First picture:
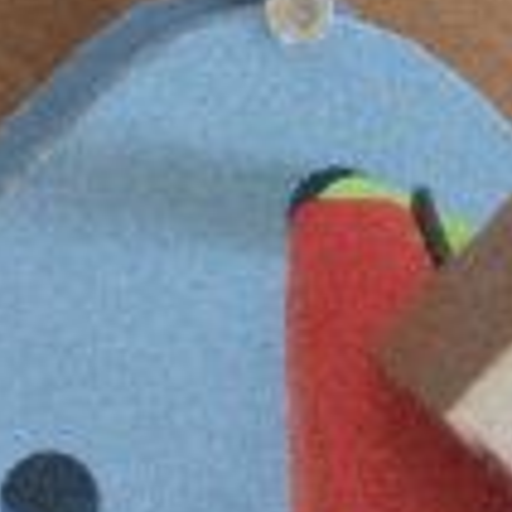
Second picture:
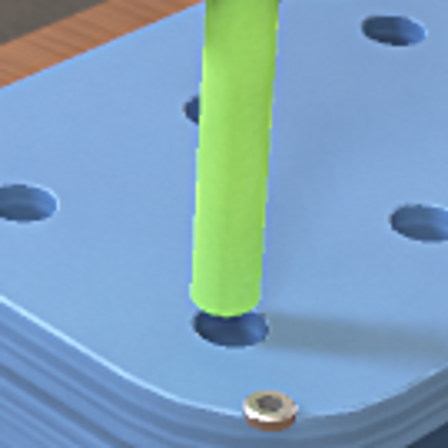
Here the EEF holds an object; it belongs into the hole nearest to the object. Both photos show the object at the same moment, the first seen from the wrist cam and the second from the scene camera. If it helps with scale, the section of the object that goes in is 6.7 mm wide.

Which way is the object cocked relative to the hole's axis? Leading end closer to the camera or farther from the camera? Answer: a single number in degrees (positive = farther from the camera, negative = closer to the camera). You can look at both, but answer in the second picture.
2
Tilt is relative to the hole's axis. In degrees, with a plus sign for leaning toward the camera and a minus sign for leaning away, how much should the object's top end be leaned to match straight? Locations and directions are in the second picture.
-2°
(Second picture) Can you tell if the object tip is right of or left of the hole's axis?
Left
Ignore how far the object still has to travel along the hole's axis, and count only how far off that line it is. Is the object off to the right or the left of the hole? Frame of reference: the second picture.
It's off to the left.
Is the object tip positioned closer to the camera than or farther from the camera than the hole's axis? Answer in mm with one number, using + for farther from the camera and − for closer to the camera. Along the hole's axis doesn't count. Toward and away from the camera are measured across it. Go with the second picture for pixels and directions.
-0.2
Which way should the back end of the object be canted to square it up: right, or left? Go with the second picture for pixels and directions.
It should be canted right.
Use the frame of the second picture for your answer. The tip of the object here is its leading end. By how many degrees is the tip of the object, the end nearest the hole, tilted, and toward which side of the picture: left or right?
2° to the right
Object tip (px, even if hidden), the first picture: (355, 223)
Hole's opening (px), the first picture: (338, 218)
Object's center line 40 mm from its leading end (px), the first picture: (497, 307)
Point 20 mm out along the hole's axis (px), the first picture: (386, 265)
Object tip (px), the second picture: (225, 300)
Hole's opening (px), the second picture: (231, 324)
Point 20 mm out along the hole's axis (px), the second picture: (248, 151)
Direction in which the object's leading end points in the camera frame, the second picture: [-0.04, 0.80, 0.60]
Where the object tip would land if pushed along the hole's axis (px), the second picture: (222, 325)
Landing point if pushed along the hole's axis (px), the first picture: (349, 217)
